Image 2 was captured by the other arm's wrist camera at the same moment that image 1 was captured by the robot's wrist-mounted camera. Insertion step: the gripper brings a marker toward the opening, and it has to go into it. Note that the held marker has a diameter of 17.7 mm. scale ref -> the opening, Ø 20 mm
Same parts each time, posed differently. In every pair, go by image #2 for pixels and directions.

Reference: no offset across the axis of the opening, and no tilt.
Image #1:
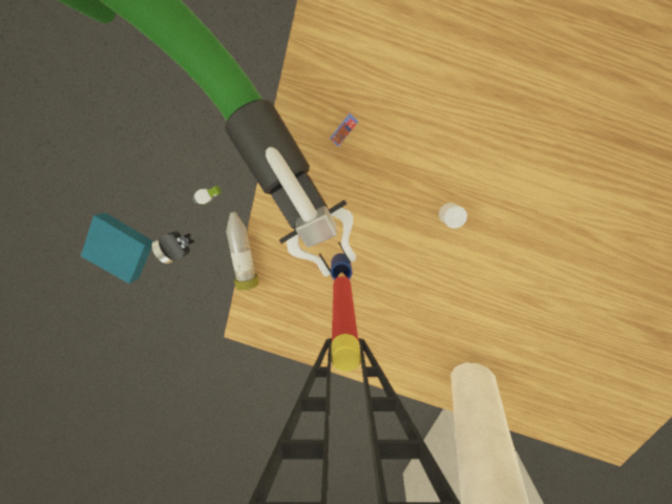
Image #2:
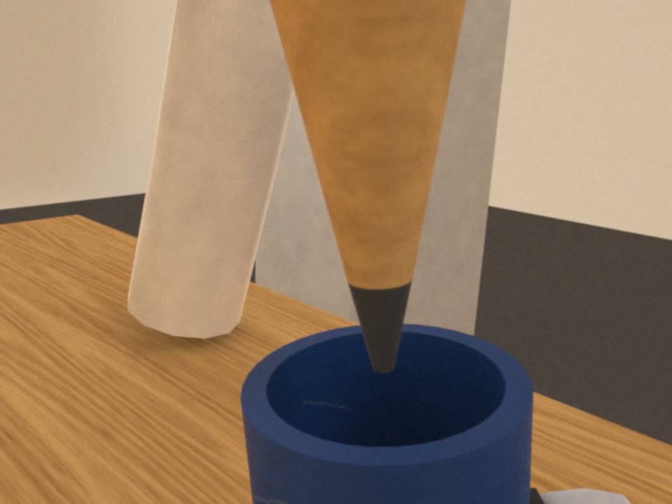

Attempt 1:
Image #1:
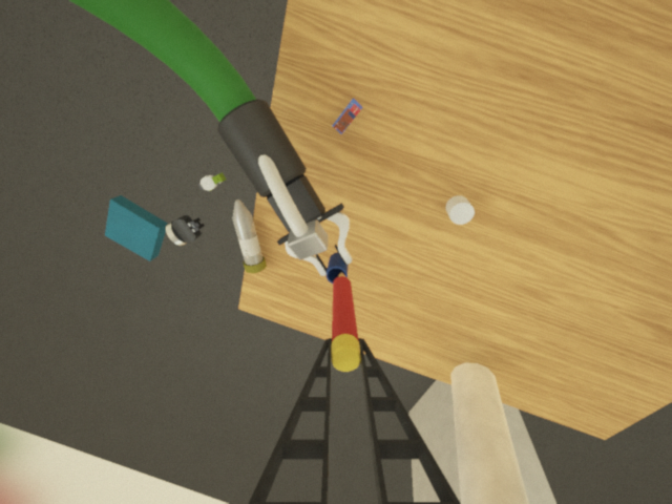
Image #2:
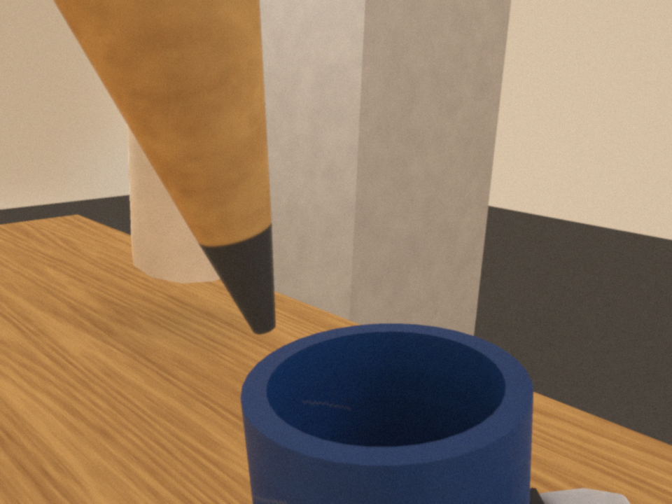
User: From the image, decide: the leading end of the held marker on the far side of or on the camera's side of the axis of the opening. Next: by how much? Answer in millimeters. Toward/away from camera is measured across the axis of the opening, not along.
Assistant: Camera's side, 4.6 mm

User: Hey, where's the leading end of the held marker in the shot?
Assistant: x=264, y=327

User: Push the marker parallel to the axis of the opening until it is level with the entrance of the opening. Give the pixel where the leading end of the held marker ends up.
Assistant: x=272, y=415

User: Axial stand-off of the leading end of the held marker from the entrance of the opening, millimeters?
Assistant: 7.3 mm

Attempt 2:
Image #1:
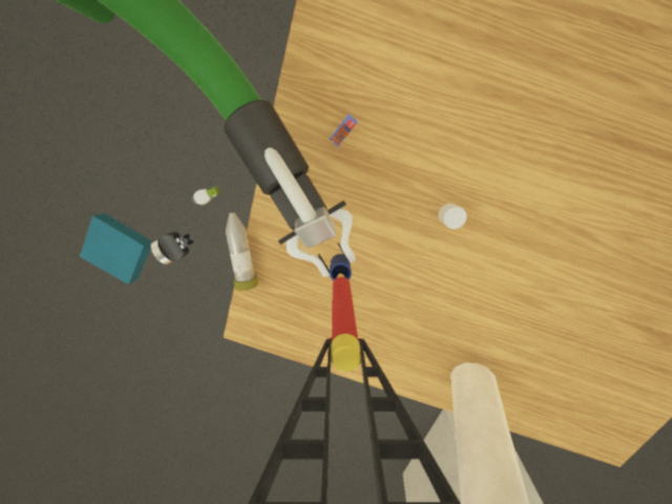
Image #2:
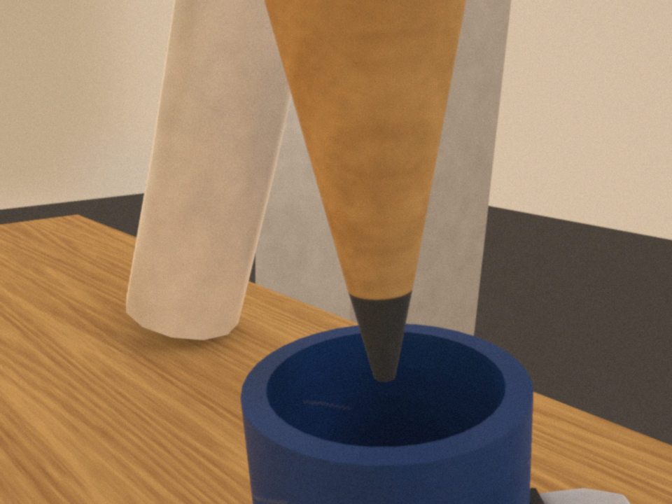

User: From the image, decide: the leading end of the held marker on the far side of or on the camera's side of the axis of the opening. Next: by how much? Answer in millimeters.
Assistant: 0.0 mm

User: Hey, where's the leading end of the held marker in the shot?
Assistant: x=384, y=376

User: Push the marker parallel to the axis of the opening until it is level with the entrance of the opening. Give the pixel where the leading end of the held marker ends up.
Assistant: x=384, y=378

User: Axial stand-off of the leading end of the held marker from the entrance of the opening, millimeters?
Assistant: 0.2 mm

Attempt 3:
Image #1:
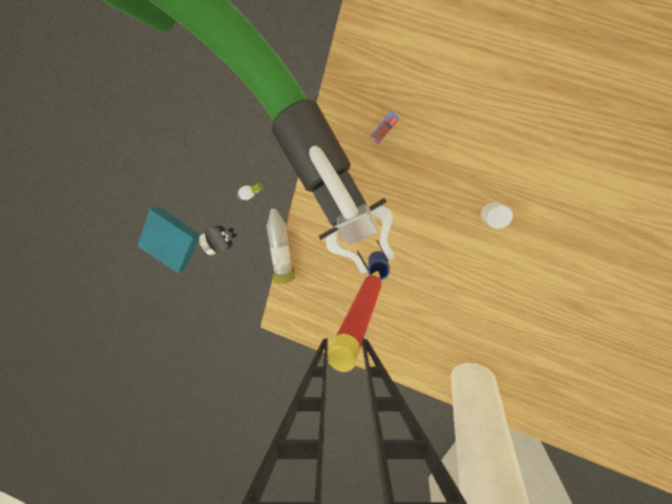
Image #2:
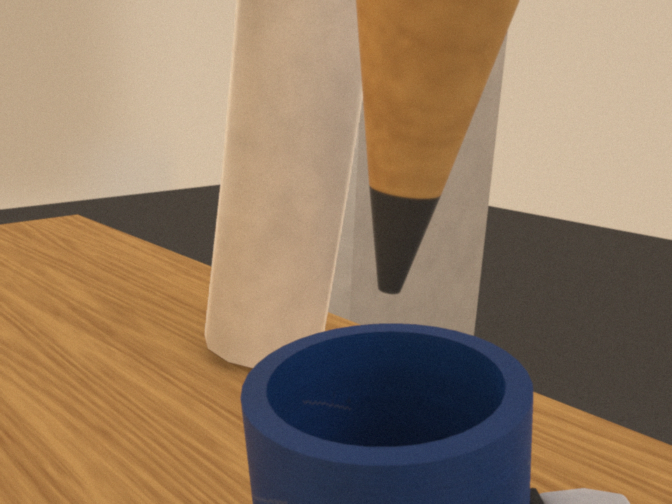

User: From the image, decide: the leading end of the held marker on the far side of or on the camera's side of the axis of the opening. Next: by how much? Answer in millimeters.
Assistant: Camera's side, 2.3 mm

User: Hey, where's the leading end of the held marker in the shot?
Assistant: x=389, y=289

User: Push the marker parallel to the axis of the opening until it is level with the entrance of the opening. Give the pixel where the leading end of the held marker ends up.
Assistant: x=393, y=392

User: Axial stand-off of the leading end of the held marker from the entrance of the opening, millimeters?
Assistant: 8.9 mm
